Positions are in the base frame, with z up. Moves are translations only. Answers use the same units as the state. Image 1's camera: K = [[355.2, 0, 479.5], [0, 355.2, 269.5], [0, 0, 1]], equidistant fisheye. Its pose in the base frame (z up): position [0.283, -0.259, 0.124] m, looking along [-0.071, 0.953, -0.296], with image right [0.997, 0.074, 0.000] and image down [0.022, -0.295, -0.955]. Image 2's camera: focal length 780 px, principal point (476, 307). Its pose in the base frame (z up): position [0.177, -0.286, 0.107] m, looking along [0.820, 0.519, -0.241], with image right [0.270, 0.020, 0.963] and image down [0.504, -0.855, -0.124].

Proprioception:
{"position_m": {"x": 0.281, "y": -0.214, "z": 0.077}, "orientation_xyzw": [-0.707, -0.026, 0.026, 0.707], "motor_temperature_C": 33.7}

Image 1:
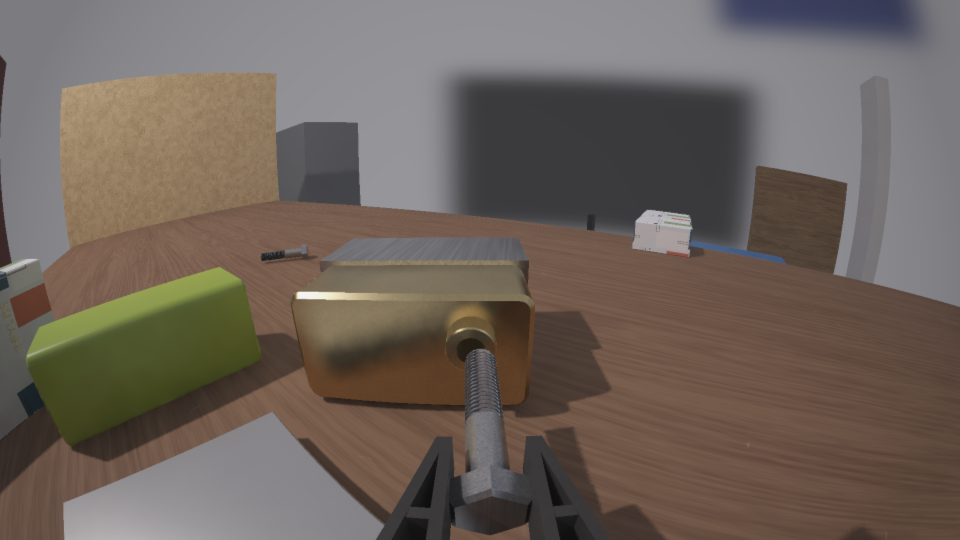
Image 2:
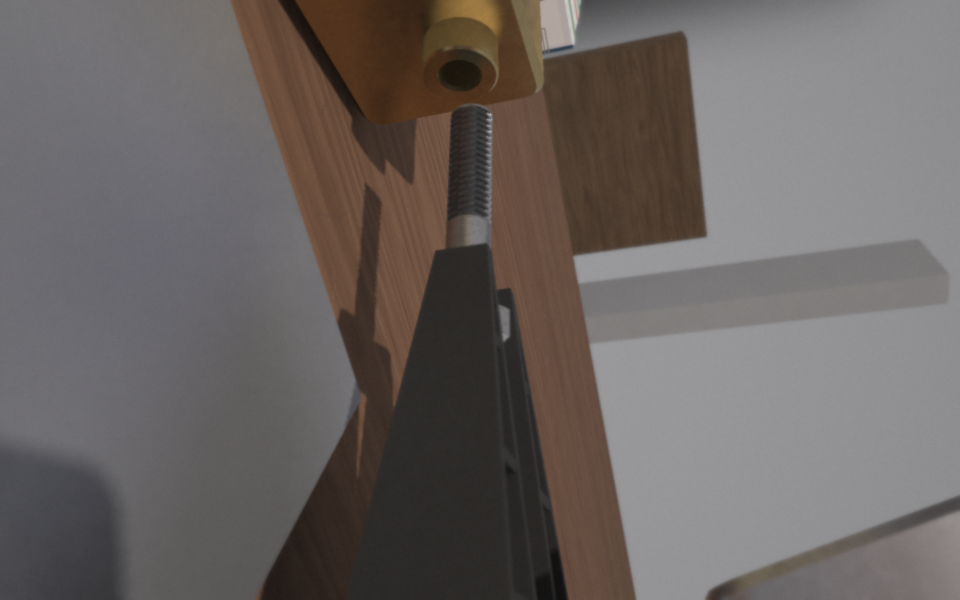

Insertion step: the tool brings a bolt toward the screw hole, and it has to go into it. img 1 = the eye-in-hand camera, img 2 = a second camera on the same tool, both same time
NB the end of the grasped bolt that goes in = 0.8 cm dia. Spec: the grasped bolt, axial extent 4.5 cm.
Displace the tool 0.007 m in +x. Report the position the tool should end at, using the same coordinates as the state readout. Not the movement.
{"x": 0.288, "y": -0.214, "z": 0.077}
